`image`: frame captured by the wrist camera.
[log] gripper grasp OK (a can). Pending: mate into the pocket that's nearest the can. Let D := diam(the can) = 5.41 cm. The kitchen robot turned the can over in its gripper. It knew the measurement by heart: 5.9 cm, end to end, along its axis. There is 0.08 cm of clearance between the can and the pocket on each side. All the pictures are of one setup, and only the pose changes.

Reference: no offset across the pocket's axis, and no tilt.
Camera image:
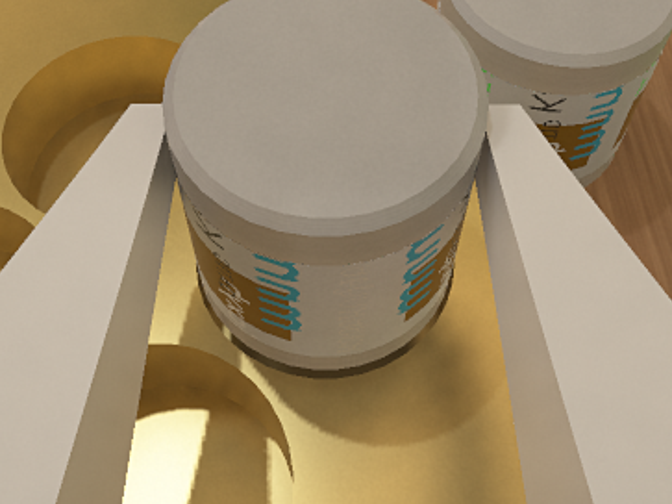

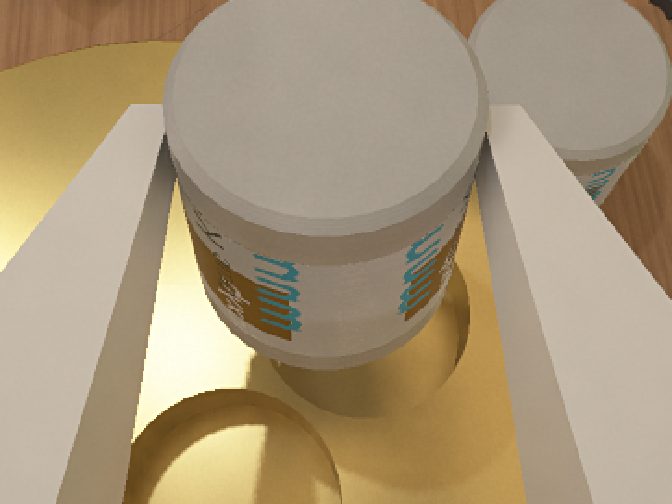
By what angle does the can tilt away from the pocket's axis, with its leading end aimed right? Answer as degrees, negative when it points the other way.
-0.2

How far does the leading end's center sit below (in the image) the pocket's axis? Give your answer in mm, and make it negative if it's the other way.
0.5

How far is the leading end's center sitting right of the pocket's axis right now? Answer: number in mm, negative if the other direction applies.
-9.9

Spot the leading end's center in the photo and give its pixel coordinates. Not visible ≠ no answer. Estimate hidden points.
(325, 251)

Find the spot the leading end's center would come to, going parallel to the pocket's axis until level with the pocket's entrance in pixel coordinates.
(325, 310)

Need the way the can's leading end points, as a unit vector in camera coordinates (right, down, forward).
[0.00, 0.58, 0.81]

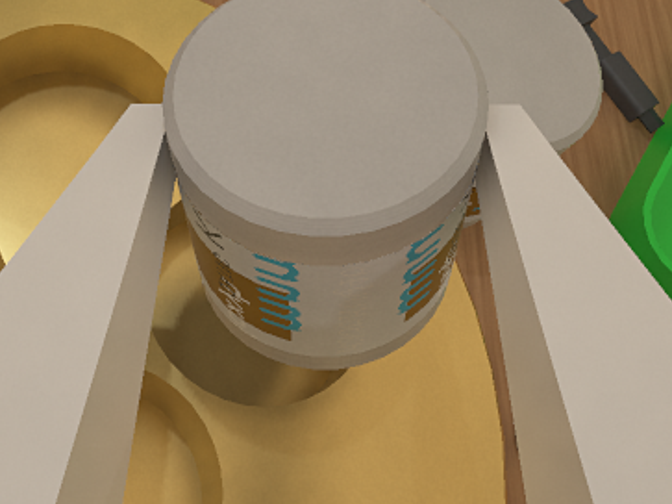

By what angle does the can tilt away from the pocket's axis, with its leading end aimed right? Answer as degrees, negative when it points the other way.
16.6

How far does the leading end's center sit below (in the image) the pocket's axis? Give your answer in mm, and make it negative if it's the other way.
-1.0

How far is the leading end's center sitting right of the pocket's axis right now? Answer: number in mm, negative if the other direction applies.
8.4

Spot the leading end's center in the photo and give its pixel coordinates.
(325, 251)

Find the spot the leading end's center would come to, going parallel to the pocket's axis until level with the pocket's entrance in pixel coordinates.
(297, 283)

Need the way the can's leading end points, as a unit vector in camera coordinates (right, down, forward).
[0.00, 0.58, 0.81]

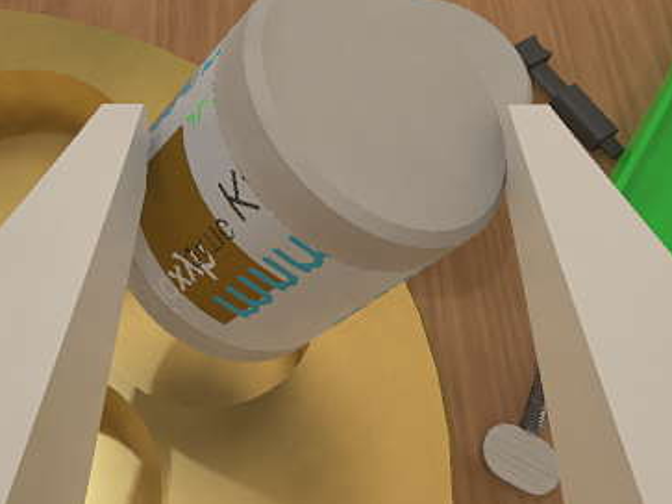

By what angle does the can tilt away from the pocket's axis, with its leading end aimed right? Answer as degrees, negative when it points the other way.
-20.5

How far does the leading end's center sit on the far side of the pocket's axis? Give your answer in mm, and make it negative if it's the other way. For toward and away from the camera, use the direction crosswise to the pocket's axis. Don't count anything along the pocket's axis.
-4.1

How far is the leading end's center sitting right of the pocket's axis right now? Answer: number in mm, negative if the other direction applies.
1.2

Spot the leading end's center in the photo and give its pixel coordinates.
(225, 239)

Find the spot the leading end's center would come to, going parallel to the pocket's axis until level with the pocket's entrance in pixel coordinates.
(206, 310)

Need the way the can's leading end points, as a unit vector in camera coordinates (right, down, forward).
[-0.54, 0.50, 0.68]

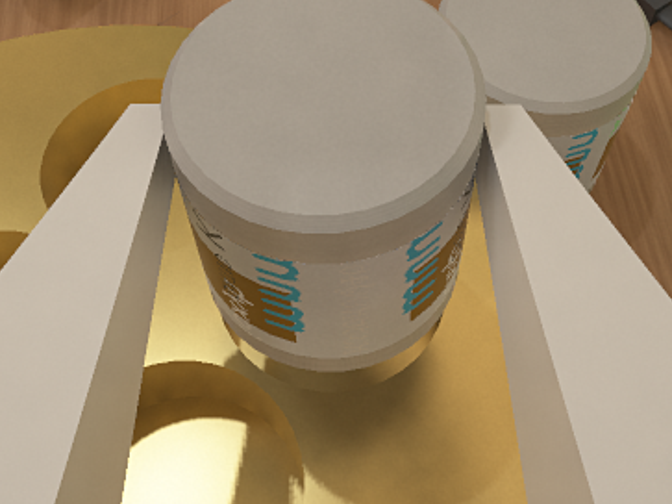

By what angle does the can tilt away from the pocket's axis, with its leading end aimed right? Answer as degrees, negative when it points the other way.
2.0

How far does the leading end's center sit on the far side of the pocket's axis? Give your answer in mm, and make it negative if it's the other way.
-6.9

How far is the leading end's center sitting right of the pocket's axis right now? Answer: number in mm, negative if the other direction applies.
0.0

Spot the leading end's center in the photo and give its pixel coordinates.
(331, 254)

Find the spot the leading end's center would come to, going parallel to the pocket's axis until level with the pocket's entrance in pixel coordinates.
(331, 305)

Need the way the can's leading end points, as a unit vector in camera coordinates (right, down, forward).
[0.04, 0.59, 0.81]

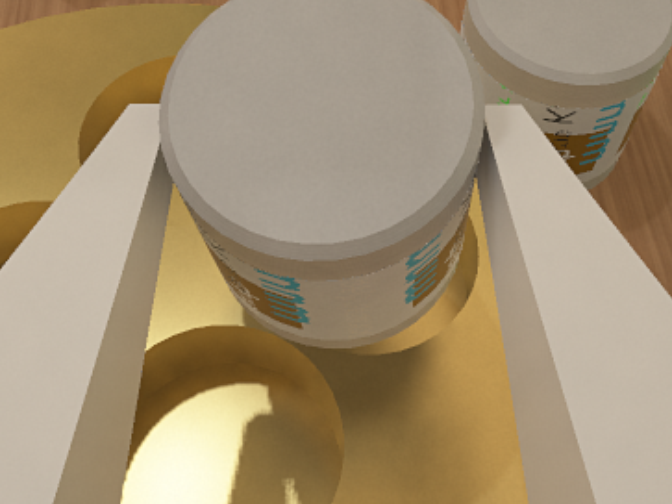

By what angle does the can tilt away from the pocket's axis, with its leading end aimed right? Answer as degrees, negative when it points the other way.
3.3

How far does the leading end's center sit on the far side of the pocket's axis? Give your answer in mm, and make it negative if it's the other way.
-9.7

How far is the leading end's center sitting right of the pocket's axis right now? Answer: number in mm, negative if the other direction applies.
-6.7

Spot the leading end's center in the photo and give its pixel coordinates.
(338, 227)

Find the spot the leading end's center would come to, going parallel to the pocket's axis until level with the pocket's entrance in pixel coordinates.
(336, 281)

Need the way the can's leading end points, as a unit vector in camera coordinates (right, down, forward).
[0.07, 0.46, 0.89]

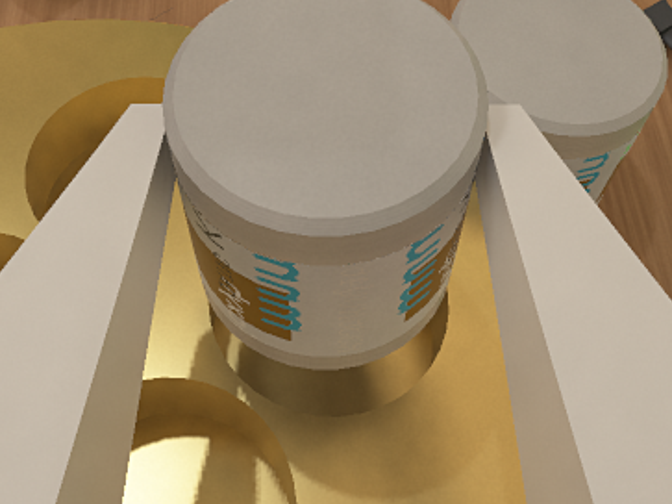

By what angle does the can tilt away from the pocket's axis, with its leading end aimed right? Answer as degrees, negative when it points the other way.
3.4

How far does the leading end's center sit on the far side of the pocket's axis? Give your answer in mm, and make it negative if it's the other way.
1.0

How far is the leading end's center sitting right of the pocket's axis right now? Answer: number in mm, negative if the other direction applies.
-2.3

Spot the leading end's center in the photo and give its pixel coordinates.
(325, 251)

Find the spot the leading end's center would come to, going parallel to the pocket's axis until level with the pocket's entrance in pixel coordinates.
(320, 291)

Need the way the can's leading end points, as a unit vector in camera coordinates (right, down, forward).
[0.00, 0.58, 0.81]

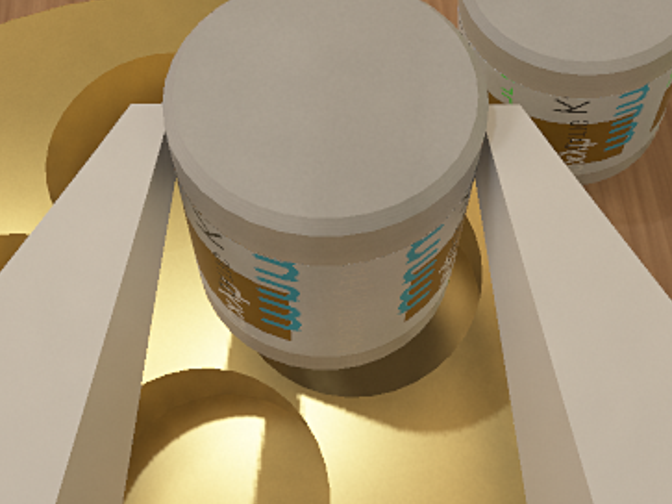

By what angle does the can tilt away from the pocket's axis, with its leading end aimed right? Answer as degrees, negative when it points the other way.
-8.4

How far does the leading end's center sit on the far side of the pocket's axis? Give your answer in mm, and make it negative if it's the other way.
2.7

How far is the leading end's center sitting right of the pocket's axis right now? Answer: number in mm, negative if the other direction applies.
-5.2

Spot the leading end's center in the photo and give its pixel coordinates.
(325, 251)

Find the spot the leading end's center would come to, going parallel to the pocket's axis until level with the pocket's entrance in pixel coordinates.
(329, 265)

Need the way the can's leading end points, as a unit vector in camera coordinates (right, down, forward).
[0.00, 0.58, 0.81]
